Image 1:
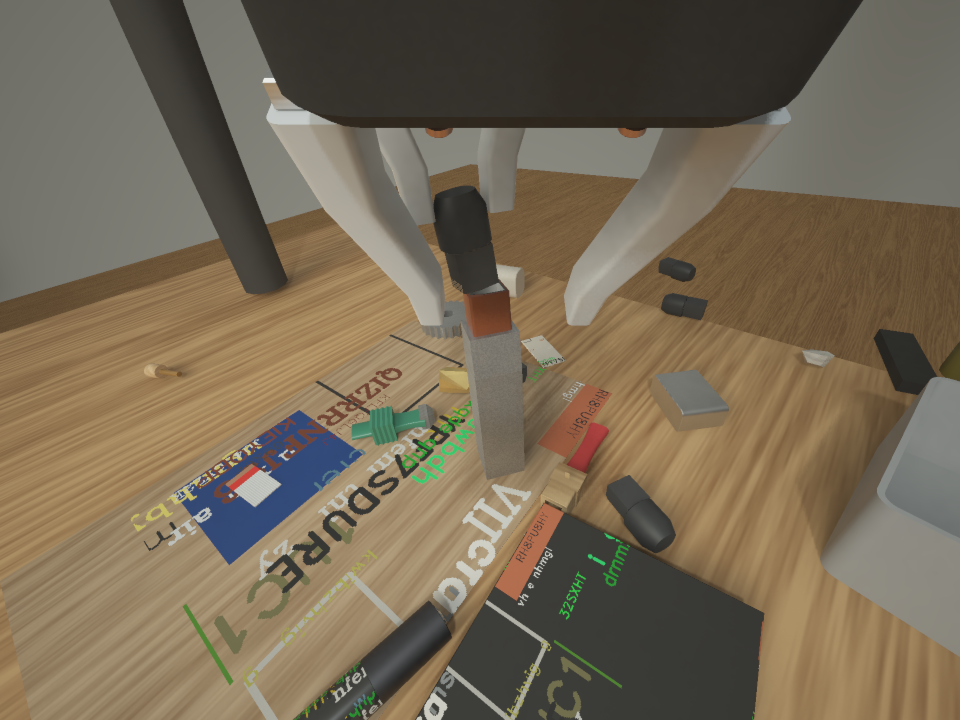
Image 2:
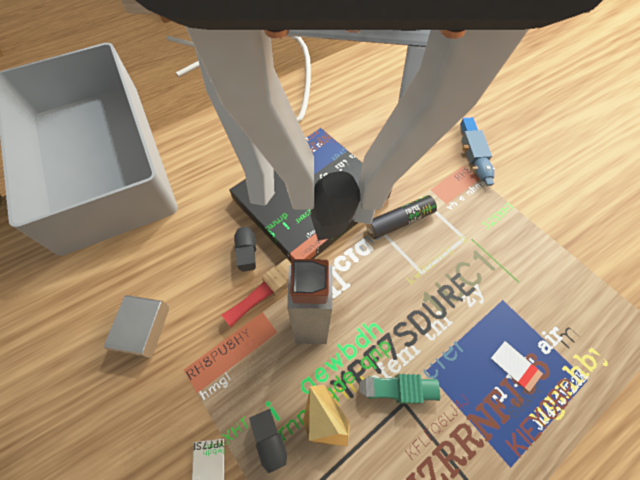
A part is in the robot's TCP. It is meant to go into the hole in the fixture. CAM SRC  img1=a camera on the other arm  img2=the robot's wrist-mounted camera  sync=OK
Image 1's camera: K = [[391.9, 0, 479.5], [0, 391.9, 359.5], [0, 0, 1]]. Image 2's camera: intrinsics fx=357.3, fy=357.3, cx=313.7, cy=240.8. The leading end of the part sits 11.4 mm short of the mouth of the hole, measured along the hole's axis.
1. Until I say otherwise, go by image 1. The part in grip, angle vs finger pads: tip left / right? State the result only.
right
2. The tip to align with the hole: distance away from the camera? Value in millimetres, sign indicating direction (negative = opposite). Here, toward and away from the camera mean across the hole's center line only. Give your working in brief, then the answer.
Image 1: tip at (474, 283), hole at (484, 287)
Image 2: tip at (328, 225), hole at (309, 276)
Let g be the gap along the axis, d the offset away from image 1's camera, and s the offset to the right in image 1
s ≈ -4.4 mm
In image 1 it looks 2.0 mm out along the axis: 0.94 g + 0.35 d = 2.0
In image 2 it looks 25.4 mm out along the axis: 0.26 g - 0.93 d + 0.24 s = 25.4
Solving: g = 11.5 mm, d = -25.2 mm
Answer: 25.2
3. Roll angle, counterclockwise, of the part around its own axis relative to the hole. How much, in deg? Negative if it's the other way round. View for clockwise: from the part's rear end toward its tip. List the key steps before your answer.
Across its tip, its midline runs from (458, 290) to (489, 277)
Matched to the hole, that would run from (456, 288) to (491, 279)
So it's rolled about 16° counterclockwise
Answer: 16
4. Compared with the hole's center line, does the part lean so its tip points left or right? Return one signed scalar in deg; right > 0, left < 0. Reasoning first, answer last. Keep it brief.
Tip at (474, 283)
30 mm back along its center line: (458, 209)
If it were straight, that would be at (465, 206)
The difference has a component of 6.6 px left
At about 2.72 px/mm, that's 6.6 / 2.72 = 2.4 mm
Its rear end leans asin(2.4 / 30) = 5° that way, so its tip points right
Answer: 5
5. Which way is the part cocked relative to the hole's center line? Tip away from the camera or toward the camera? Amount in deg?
away, 5°
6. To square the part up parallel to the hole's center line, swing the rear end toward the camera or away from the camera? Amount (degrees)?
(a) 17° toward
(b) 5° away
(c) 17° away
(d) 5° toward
b
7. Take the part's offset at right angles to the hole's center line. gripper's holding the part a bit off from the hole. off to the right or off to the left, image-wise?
to the left
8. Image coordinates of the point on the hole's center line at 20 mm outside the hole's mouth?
(480, 245)
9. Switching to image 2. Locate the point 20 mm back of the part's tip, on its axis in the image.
(334, 204)
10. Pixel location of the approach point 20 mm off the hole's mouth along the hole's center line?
(309, 265)
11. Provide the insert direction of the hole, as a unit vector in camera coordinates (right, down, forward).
[0.00, 0.36, 0.93]
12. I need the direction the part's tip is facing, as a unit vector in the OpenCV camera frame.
[-0.10, 0.42, 0.90]
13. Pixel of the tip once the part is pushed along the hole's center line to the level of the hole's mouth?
(327, 233)
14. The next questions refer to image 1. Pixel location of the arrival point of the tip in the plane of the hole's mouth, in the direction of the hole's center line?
(477, 309)
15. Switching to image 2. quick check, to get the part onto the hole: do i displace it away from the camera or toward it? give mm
toward the camera, 24.0 mm
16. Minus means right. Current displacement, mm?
-8.5 mm
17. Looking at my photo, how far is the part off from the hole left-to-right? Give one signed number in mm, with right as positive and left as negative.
+8.5 mm
